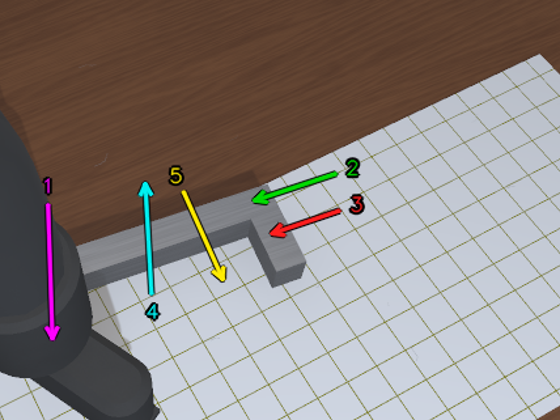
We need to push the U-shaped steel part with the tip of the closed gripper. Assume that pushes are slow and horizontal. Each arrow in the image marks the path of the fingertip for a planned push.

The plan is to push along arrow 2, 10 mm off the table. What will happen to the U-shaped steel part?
It slides along with almost no turn.
